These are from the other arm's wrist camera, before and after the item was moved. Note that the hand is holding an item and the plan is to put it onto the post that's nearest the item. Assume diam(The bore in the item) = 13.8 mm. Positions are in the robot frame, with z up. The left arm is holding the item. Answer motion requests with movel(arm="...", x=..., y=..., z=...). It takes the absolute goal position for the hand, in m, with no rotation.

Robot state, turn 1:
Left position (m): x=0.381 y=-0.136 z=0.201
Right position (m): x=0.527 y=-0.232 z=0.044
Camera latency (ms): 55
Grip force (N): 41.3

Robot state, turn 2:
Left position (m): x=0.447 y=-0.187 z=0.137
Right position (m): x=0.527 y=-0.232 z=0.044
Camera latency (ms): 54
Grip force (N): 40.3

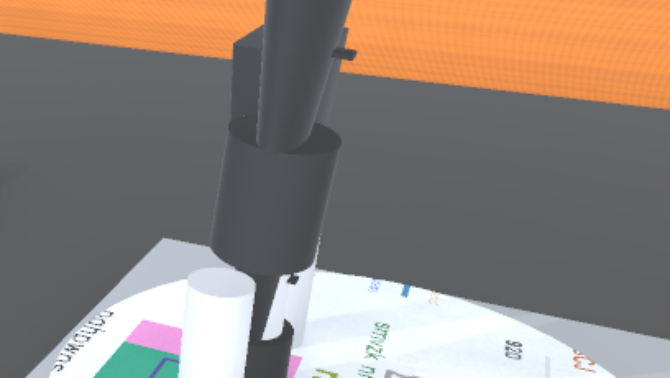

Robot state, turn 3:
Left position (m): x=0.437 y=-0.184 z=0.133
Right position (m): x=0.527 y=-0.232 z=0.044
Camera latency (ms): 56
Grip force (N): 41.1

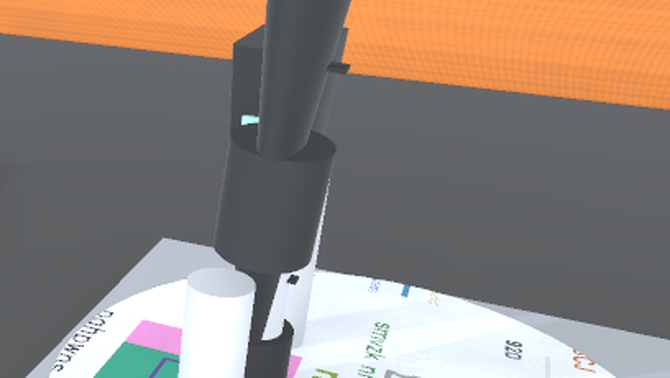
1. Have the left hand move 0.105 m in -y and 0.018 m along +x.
movel(arm="left", x=0.455, y=-0.289, z=0.133)
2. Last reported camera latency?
56 ms
